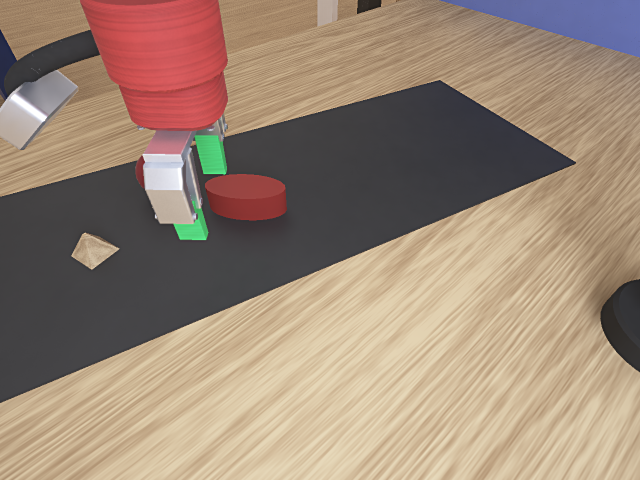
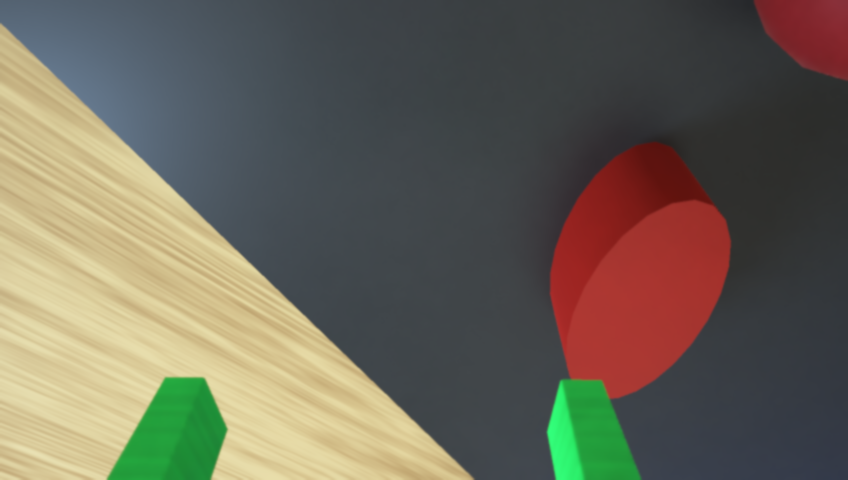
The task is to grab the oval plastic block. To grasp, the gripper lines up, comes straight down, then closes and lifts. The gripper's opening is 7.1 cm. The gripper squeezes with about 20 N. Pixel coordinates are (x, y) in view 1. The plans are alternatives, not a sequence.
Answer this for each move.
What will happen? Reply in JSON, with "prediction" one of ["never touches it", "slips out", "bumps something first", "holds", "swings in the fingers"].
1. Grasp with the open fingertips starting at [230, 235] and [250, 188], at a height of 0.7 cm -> {"prediction": "holds"}
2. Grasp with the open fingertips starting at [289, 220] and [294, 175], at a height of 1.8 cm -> {"prediction": "slips out"}
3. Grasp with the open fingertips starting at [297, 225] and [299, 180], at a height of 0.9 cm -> {"prediction": "never touches it"}
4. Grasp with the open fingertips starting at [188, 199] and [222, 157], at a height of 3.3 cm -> {"prediction": "never touches it"}
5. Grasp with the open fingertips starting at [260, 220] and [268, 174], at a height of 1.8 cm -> {"prediction": "holds"}
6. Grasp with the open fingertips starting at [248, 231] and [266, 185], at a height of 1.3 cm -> {"prediction": "holds"}
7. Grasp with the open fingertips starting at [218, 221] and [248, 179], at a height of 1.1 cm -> {"prediction": "holds"}
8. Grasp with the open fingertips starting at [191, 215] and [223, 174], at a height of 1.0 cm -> {"prediction": "slips out"}
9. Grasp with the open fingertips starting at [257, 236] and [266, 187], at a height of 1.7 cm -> {"prediction": "bumps something first"}
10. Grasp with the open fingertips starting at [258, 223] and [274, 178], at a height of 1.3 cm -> {"prediction": "holds"}
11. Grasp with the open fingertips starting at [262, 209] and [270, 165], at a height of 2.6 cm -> {"prediction": "holds"}
